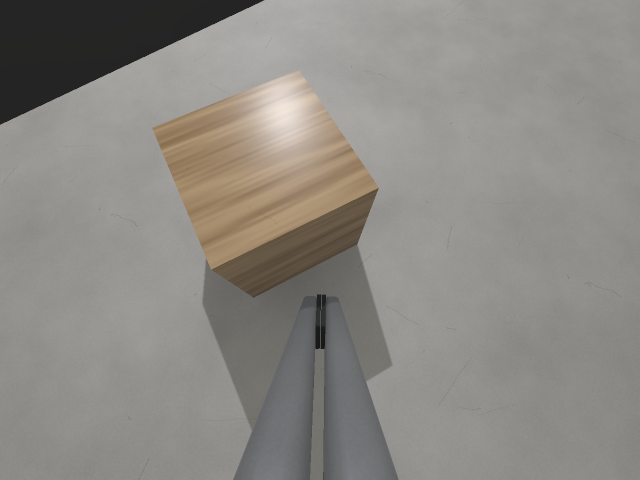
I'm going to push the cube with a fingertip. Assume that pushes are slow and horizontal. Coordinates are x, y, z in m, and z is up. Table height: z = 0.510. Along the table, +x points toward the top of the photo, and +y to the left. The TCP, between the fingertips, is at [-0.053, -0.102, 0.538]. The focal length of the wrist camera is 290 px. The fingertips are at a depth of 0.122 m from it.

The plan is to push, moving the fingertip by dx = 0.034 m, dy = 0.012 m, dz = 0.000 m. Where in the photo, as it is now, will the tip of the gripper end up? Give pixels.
[293, 230]

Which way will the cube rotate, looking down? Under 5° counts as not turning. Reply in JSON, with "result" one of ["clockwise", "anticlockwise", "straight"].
{"result": "straight"}
